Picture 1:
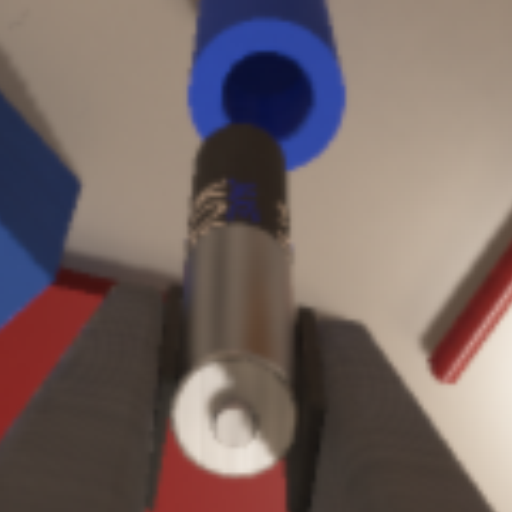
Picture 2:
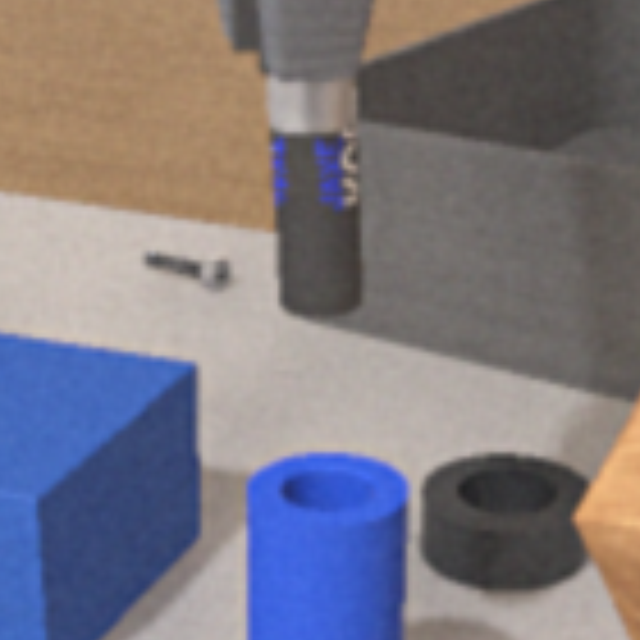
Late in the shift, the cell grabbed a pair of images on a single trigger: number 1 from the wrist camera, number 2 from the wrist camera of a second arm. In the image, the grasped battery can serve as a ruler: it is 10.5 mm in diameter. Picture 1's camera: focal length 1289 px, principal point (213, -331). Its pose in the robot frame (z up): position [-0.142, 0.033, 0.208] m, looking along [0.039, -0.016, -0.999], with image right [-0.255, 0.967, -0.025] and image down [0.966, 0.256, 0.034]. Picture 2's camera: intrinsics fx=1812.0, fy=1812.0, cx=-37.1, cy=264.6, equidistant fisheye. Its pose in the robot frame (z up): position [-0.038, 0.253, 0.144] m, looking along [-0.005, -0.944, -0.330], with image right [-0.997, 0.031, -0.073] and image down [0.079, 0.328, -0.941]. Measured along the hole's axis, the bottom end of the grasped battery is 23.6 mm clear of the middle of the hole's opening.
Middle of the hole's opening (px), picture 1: (266, 96)
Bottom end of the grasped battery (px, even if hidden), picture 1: (240, 166)
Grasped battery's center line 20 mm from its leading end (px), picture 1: (238, 258)
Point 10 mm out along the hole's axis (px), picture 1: (267, 126)
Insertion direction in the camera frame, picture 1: [0.03, -0.03, 1.00]
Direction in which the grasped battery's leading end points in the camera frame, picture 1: [0.03, -0.07, 1.00]
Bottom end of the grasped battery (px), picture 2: (321, 304)
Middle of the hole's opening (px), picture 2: (328, 487)
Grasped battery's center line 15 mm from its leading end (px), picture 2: (316, 188)
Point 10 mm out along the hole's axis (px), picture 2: (328, 415)
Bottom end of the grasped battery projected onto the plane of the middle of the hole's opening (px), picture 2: (321, 476)
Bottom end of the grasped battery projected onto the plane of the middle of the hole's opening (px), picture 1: (241, 91)
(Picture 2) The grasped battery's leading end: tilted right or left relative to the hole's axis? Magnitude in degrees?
2° right
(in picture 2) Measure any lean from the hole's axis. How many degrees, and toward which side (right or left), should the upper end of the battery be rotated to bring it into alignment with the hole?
2° to the right
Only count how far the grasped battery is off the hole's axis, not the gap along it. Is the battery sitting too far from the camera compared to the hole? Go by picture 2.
Yes
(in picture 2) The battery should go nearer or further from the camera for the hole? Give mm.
Nearer, 3 mm.
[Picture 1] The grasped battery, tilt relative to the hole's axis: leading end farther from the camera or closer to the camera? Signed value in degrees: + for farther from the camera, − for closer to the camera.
-2
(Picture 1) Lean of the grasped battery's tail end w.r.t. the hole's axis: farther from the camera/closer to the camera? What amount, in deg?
2° farther
